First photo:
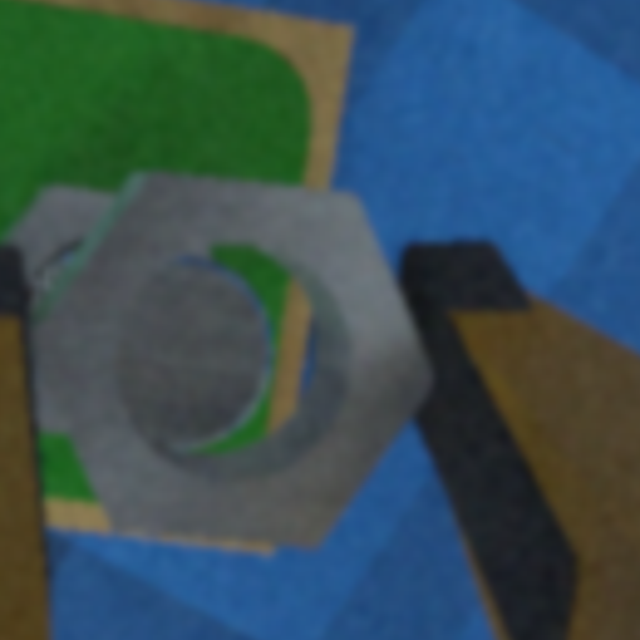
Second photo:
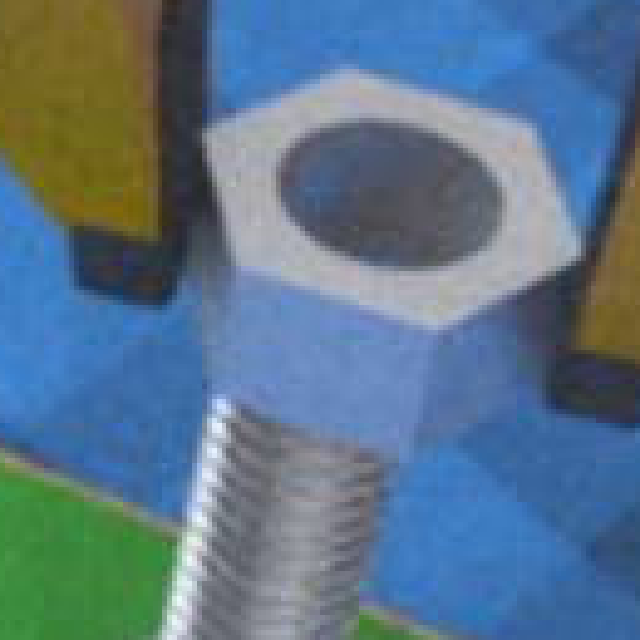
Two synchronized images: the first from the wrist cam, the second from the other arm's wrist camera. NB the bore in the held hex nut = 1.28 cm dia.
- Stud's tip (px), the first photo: (177, 354)
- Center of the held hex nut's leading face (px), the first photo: (209, 345)
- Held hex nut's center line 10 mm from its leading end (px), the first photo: (235, 361)
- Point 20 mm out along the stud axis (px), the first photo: (241, 386)
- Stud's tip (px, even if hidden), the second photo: (328, 335)
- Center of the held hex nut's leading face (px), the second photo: (362, 327)
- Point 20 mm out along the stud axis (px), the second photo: (395, 60)
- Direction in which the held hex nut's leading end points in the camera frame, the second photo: [-0.11, 0.75, 0.66]
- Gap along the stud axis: 1 mm
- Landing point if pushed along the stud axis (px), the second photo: (359, 337)
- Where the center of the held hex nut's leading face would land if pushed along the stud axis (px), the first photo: (207, 344)

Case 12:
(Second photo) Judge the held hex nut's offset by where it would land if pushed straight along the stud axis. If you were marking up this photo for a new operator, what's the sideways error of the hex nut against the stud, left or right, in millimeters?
Right, 2 mm

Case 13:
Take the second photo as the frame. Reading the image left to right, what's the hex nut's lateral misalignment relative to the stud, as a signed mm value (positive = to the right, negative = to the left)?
+2 mm

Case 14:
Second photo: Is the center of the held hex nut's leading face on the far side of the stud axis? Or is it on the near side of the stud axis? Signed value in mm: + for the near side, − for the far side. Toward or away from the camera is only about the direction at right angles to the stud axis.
0

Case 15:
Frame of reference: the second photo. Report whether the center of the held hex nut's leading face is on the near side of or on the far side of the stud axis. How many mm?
0 mm

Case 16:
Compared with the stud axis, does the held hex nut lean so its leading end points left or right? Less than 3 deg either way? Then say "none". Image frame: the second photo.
none

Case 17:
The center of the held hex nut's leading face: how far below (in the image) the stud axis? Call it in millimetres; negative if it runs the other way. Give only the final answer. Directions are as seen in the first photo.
-1
